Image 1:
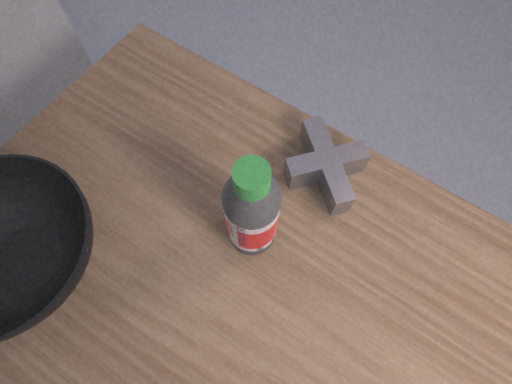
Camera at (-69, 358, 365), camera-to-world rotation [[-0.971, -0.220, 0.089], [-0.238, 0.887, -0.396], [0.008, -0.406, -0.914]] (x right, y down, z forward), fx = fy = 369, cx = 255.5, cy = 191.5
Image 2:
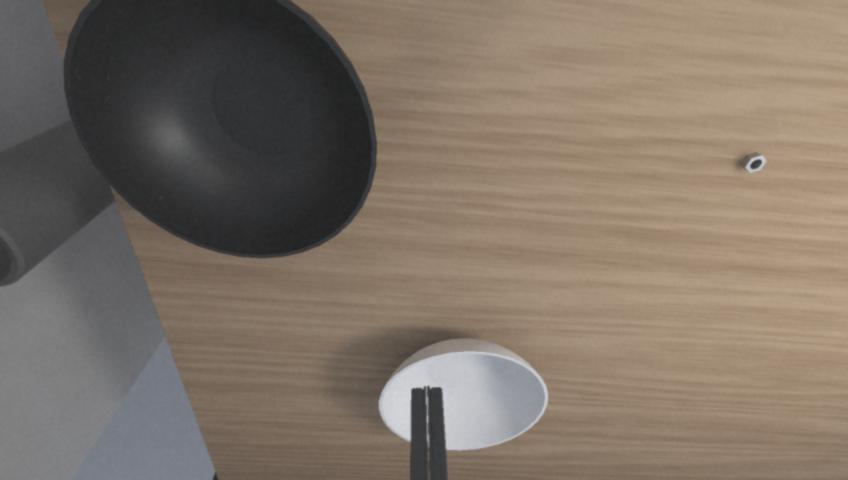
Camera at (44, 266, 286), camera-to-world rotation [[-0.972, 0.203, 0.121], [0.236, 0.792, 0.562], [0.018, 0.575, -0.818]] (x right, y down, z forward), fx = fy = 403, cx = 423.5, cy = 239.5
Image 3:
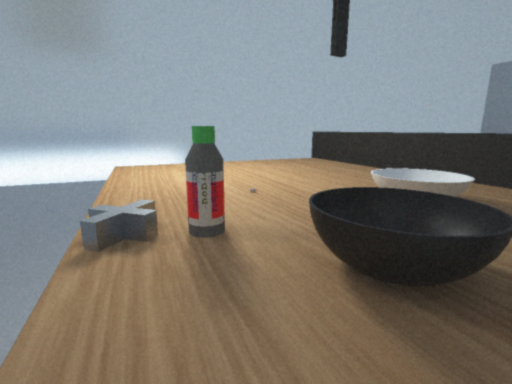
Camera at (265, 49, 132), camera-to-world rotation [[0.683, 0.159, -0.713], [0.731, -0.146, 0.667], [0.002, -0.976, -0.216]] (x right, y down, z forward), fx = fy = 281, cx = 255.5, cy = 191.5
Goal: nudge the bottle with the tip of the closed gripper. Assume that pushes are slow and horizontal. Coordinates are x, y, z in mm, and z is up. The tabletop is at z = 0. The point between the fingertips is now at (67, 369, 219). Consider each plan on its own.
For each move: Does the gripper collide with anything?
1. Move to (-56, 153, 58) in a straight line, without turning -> No
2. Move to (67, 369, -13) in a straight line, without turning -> Yes
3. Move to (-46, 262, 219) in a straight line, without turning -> No
